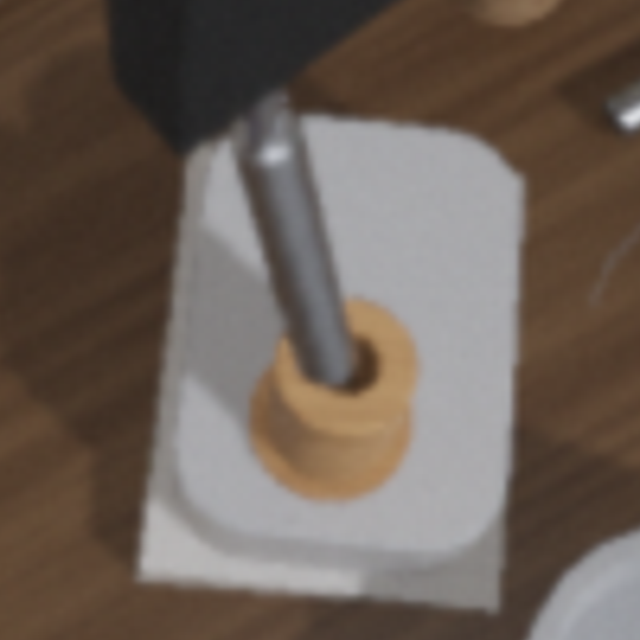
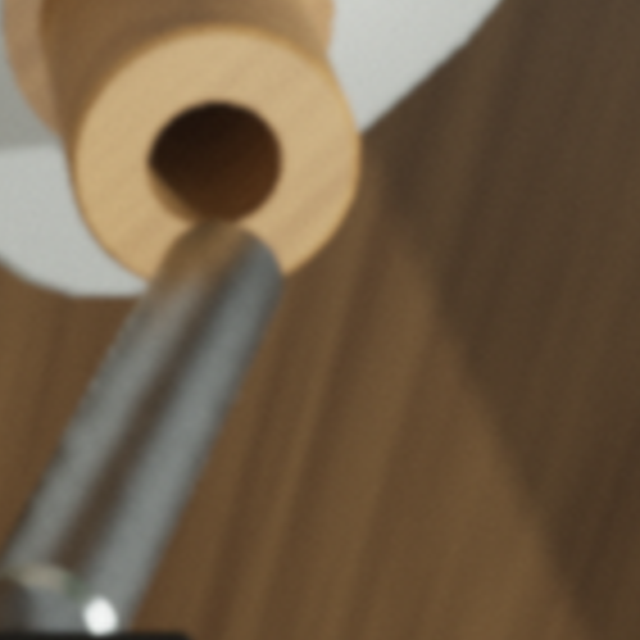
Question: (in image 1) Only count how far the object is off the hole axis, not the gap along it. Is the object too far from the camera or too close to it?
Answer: Too close to the camera, by 3 mm.
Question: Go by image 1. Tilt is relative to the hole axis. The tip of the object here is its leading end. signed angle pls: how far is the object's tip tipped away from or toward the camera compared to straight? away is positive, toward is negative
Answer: -11°
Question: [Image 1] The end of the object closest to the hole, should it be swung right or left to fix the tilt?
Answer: It should be swung left.
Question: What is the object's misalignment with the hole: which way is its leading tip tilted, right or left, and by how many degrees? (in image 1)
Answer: Right, 15 degrees
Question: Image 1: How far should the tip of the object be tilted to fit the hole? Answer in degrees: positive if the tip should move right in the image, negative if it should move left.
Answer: -15°
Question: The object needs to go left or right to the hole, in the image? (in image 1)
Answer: Right
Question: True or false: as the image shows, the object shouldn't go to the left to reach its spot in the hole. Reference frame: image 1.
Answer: True
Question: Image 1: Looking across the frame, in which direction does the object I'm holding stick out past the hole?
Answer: To the left.
